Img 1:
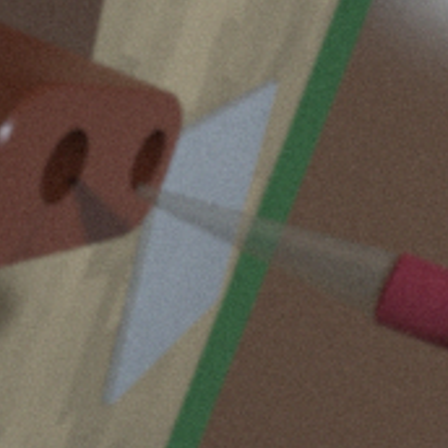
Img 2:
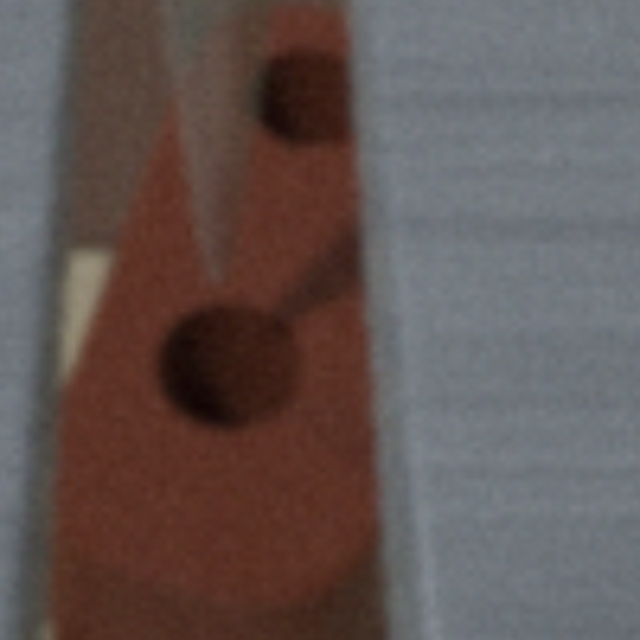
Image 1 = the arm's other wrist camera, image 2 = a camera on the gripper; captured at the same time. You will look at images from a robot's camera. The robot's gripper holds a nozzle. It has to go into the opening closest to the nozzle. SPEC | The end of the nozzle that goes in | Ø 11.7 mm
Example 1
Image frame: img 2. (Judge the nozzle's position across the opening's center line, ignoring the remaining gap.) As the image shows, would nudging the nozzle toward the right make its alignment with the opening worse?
No
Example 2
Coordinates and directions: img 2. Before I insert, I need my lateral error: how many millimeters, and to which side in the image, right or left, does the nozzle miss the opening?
1.1 mm, left
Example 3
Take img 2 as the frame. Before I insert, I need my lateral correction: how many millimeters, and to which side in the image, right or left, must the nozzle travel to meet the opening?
1.1 mm, right
